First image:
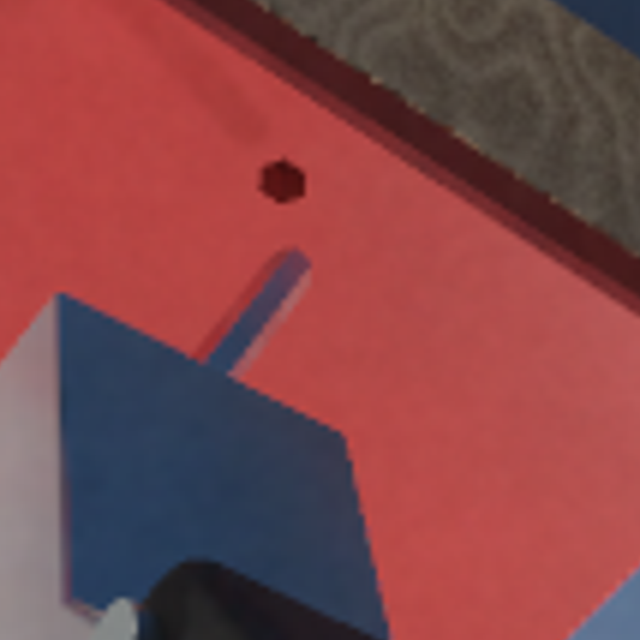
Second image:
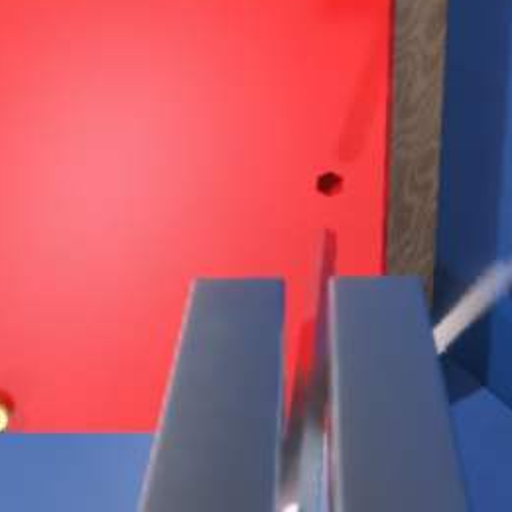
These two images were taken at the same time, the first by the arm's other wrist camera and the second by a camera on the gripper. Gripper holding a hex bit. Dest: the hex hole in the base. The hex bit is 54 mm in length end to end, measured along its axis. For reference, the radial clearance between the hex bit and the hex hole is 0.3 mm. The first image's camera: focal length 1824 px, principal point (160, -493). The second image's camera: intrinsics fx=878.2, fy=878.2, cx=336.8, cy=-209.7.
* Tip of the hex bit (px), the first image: (293, 266)
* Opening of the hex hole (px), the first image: (282, 181)
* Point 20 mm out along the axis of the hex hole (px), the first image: (266, 350)
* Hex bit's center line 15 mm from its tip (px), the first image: (218, 363)
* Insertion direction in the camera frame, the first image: [0.12, -0.25, 0.96]
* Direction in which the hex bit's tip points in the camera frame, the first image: [0.42, -0.08, 0.90]
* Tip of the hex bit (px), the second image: (325, 239)
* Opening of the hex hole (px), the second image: (329, 184)
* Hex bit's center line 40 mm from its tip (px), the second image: (306, 420)
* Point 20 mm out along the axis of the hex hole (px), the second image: (329, 295)
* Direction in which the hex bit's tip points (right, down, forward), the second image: [0.03, 0.10, 0.99]
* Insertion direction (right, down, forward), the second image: [-0.01, -0.24, 0.97]
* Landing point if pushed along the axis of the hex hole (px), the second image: (325, 196)
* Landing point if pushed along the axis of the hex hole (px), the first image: (298, 199)
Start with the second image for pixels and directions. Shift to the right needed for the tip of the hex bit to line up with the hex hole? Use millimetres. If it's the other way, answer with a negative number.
0.6
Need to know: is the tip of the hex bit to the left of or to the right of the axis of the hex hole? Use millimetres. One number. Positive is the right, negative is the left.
-0.6
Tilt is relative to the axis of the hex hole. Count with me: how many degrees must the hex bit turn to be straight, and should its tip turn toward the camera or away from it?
20 degrees, toward the camera.
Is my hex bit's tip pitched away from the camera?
Yes.
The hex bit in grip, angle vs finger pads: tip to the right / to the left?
Right
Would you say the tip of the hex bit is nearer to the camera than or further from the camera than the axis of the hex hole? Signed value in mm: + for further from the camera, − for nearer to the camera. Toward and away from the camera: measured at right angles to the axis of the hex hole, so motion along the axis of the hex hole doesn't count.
2.0
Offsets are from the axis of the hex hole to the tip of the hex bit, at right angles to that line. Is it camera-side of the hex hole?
No.
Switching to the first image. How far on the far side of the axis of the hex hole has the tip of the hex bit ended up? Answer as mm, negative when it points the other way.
1.5
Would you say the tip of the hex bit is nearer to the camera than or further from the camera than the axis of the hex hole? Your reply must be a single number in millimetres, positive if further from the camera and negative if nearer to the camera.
1.5
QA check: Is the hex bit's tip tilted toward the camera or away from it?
The tip is tilted 8° away from the camera.
